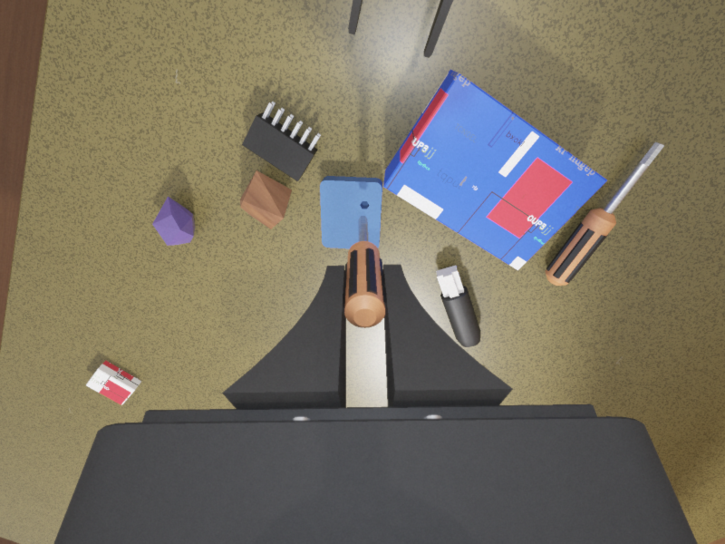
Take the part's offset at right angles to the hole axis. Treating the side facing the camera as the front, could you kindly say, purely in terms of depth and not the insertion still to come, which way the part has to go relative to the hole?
Toward the front
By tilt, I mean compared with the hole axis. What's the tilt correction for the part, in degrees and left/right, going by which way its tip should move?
5° right
